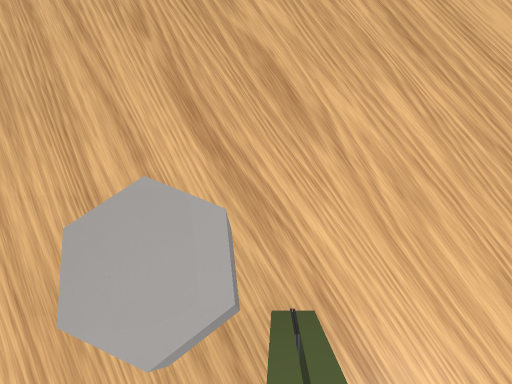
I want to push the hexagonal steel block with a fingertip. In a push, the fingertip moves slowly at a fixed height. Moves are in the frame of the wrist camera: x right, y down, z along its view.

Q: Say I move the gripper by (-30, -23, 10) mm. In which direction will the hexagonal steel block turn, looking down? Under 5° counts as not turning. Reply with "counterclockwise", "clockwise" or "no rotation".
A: counterclockwise

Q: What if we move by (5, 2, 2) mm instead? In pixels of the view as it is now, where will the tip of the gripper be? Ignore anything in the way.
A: (305, 329)

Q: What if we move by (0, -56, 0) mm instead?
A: (292, 159)

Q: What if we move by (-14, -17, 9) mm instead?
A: (251, 270)

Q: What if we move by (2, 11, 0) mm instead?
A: (298, 357)
